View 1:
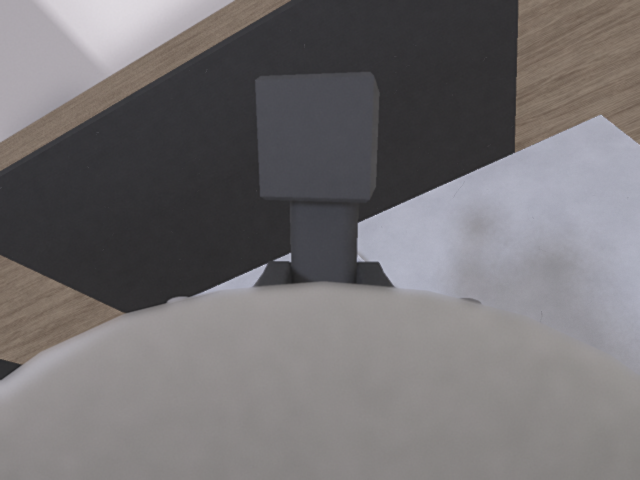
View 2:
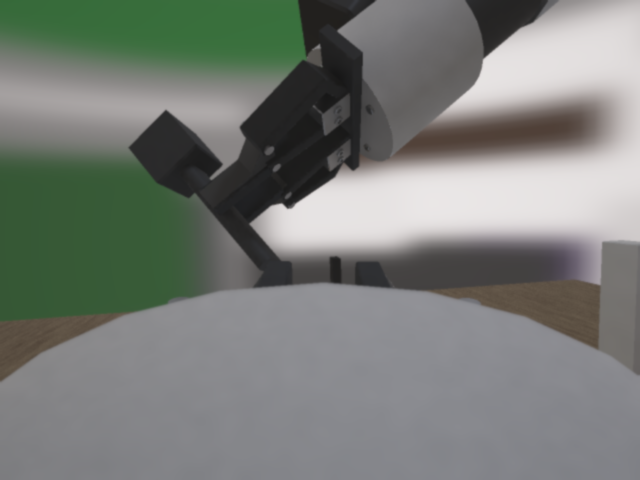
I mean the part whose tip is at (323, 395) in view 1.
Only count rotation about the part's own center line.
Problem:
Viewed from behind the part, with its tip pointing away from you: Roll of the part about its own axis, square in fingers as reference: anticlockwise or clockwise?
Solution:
Clockwise

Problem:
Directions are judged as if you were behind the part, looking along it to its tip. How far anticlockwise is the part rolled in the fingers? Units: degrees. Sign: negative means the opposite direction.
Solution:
-11

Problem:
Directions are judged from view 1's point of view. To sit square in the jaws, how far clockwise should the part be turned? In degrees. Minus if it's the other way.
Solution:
-11

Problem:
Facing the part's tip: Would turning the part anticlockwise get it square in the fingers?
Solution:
No
